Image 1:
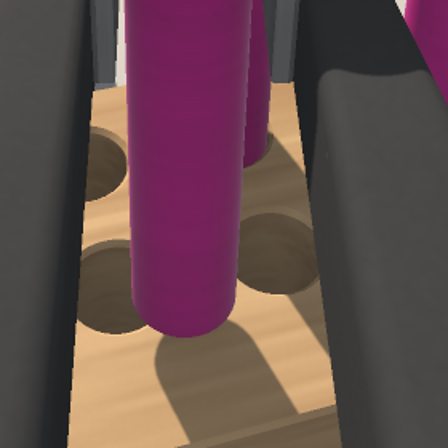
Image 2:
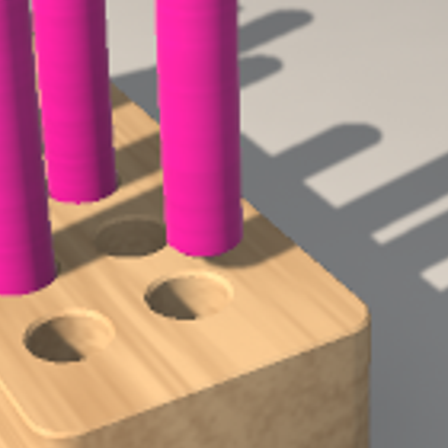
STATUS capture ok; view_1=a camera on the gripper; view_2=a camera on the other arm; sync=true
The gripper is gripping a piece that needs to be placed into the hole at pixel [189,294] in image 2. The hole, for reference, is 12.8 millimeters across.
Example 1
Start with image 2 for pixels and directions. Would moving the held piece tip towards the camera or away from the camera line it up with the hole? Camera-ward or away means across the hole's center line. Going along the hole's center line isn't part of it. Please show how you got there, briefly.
Image 2: lower end at (205, 240), hole at (189, 294)
Image 1: lower end at (183, 296), hole at (117, 285)
Let g be the gap along the axis, d the offset away from image 2's camera, and s the offset to the right in image 2
s ≈ 3.1 mm
In image 2 it looks 8.5 mm out along the axis: 0.84 g + 0.55 d = 8.5
In image 1 it looks 7.9 mm across the axis (right is positive): 0.97 d - 0.24 s = 7.9
Solving: g = 4.3 mm, d = 8.9 mm
So: Towards

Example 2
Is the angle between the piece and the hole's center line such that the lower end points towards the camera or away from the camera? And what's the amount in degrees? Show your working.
Lower end at (205, 240)
30 mm back along its center line: (198, 69)
If it were straight, that would be at (198, 69)
The difference has a component of 0.1 px towards the camera
At about 2.77 px/mm, that's 0.1 / 2.77 = 0.0 mm
Its top leans asin(0.0 / 30) = 0° that way
So: 0 deg
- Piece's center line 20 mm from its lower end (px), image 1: (185, 181)
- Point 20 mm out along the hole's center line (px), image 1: (113, 175)
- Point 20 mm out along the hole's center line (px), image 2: (182, 182)
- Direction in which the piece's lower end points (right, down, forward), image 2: [-0.09, 0.84, 0.53]
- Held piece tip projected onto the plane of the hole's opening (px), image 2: (206, 262)
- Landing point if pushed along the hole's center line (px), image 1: (183, 318)
